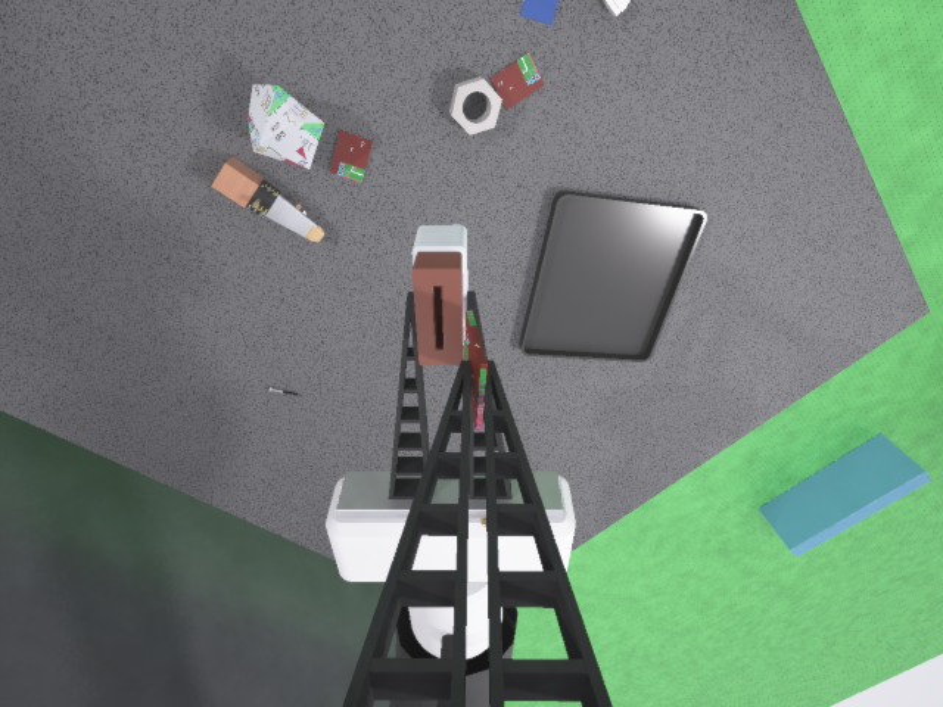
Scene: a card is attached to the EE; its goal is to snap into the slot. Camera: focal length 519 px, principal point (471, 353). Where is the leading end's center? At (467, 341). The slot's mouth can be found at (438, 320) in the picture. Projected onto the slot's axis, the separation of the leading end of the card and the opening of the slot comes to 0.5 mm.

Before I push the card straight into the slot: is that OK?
Not yet. Swing the card's rear end 7.9° left, pivoting on its leading end. Twist it 3.4° counterclockwise, as seen from its rear end. Shift the card 10.2 mm left and 7.2 mm toward the camera. Then push it straight in.
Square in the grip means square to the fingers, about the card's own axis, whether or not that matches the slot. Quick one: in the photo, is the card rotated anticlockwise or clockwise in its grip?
It's rotated clockwise in its grip.
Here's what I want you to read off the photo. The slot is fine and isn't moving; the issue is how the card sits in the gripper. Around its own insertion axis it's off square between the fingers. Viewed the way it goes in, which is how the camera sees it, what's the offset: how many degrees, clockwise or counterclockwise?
3.4 degrees clockwise
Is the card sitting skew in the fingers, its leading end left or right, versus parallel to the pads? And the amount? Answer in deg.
Left, 8.2°
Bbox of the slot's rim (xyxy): [433, 287, 443, 350]
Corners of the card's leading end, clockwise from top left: (465, 310), (472, 310), (468, 369), (462, 370)
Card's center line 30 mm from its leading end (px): (480, 394)
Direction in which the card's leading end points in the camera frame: [-0.13, -0.54, 0.83]
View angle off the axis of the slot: 30.4°
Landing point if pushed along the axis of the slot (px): (467, 340)
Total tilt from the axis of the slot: 8.1°
